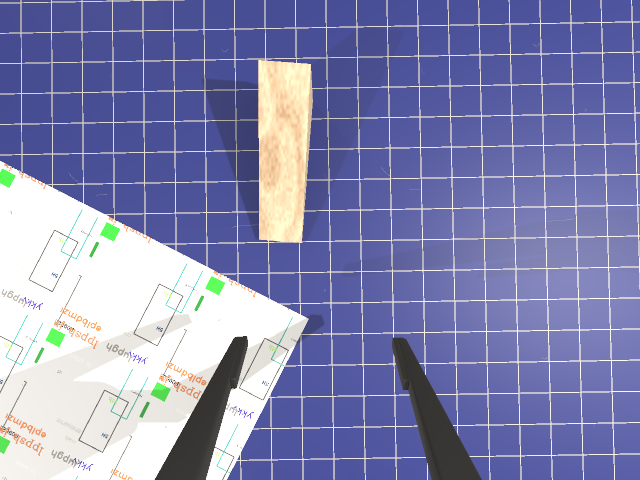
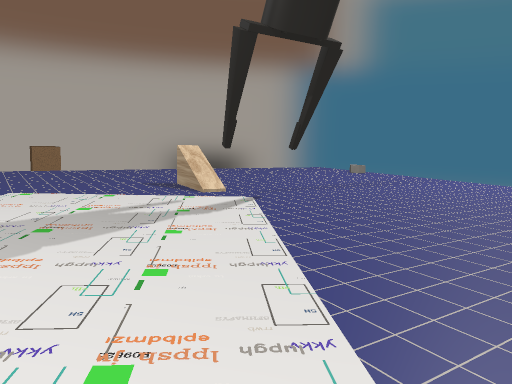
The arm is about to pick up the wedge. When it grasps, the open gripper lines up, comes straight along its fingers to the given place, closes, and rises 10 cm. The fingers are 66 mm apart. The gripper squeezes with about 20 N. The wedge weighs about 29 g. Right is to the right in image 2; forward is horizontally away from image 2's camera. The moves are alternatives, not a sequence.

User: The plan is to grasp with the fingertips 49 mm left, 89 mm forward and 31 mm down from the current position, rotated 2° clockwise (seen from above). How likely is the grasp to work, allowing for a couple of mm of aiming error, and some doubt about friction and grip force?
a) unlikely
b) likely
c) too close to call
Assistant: a

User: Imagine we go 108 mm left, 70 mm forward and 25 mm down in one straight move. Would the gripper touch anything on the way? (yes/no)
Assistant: yes

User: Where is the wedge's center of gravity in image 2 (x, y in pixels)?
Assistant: (195, 172)
